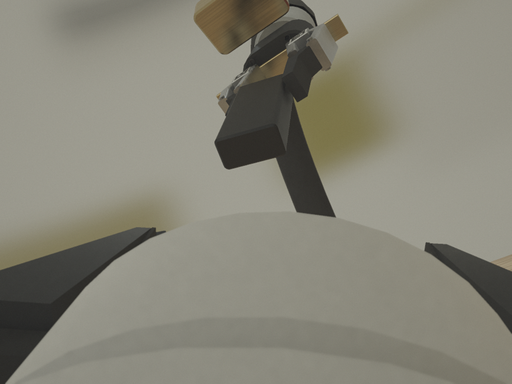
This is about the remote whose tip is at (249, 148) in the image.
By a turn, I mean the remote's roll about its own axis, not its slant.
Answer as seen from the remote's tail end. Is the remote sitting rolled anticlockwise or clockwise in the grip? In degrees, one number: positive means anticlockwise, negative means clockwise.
16
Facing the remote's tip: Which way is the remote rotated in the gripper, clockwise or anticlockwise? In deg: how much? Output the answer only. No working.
16° clockwise
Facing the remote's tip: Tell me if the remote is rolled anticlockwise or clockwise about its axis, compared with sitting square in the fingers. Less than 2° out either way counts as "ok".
clockwise
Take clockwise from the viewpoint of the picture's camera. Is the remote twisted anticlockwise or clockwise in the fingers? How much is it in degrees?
16° clockwise
